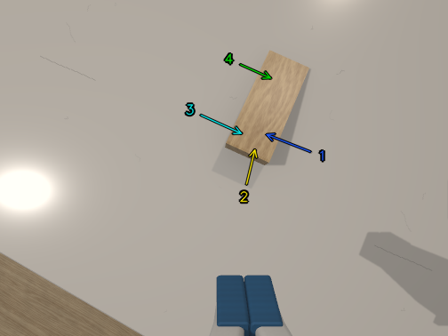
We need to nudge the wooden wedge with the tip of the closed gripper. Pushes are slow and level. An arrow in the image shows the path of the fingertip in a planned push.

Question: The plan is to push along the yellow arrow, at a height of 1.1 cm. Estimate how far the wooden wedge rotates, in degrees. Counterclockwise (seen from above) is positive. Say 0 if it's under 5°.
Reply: 0
